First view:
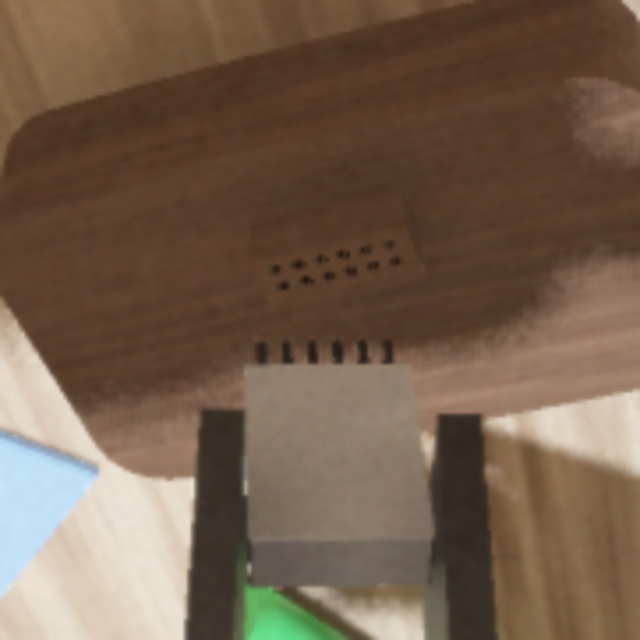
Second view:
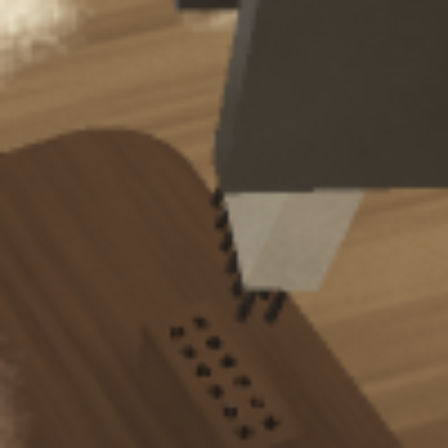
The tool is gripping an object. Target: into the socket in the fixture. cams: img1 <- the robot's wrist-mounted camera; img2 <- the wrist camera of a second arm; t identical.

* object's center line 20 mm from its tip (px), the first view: (334, 480)
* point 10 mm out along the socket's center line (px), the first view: (336, 333)
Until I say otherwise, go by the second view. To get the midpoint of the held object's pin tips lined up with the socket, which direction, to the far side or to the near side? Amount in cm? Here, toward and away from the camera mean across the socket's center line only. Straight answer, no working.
0.14 cm to the near side
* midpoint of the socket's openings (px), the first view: (336, 266)
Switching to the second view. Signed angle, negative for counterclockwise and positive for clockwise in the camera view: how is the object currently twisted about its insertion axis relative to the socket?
19°
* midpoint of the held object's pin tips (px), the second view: (241, 260)
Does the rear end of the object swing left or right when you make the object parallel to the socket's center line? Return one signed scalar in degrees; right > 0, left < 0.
-11
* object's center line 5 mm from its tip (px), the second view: (259, 221)
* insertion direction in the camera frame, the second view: [0.01, 0.70, 0.71]
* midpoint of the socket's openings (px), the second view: (222, 375)
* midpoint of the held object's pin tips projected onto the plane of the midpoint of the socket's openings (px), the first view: (325, 260)
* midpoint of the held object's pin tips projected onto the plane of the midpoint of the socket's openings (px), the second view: (228, 364)
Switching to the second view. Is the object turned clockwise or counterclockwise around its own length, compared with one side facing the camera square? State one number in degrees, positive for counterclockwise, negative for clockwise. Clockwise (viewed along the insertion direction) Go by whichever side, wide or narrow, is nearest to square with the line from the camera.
28
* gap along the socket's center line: 1.38 cm
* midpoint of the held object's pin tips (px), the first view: (324, 354)
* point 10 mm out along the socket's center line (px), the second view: (231, 301)
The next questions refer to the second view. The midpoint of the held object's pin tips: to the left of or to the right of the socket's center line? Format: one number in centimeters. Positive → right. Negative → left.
0.04
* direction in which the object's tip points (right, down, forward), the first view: [-0.03, -0.65, 0.76]
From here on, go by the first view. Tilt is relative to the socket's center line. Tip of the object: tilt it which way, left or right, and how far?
3° to the right
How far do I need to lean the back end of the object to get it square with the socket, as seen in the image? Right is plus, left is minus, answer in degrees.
-3°
